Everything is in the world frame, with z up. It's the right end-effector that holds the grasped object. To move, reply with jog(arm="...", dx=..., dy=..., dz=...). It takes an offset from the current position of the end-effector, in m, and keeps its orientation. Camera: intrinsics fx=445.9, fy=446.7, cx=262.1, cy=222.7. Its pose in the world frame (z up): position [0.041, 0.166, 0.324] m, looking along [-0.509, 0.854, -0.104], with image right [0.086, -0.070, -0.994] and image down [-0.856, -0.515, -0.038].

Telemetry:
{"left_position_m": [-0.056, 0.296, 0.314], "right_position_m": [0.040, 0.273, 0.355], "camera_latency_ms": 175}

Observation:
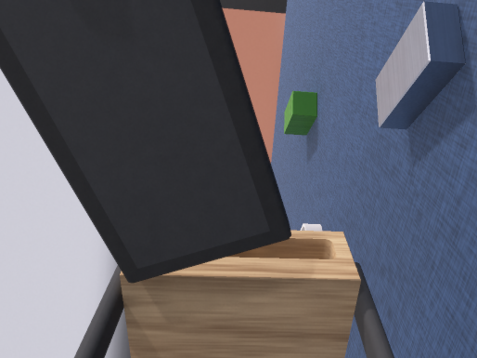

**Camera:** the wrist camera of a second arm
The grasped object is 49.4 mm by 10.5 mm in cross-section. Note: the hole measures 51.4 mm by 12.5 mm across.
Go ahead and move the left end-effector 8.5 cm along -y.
jog(arm="left", dx=0.000, dy=-0.085, dz=0.000)
